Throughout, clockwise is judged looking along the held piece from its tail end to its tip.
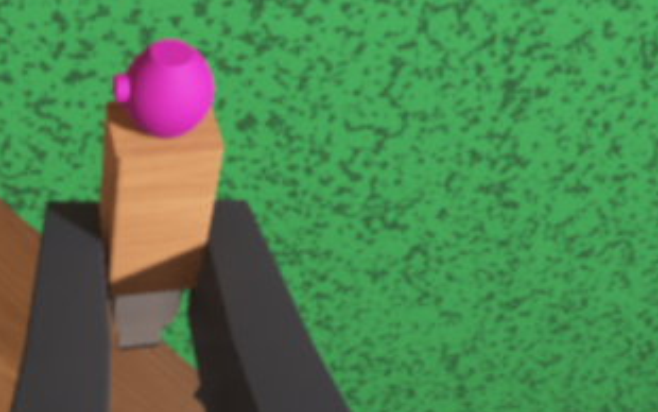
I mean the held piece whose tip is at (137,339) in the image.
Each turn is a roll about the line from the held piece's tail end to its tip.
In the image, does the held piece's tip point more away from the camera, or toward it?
away

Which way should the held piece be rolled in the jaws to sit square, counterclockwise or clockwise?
clockwise
